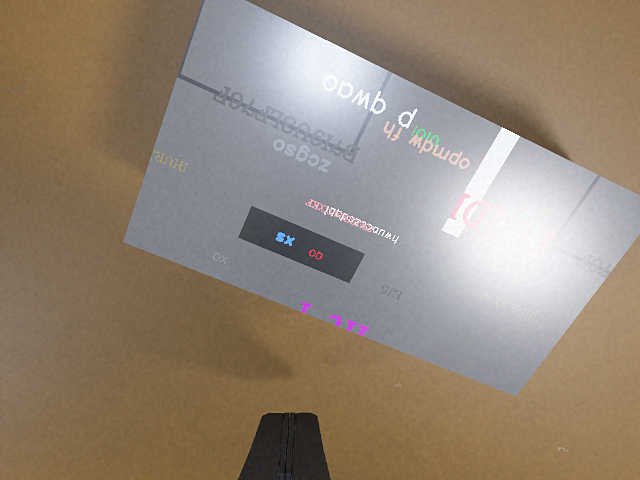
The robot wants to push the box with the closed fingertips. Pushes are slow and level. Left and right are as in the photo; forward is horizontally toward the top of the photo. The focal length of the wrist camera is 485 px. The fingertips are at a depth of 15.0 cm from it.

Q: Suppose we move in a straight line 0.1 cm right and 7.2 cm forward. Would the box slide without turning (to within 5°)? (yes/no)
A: no

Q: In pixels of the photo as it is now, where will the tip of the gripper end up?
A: [288, 192]

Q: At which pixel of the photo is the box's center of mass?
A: [378, 197]

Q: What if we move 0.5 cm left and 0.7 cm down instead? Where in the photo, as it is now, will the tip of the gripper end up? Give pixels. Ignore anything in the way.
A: [275, 401]
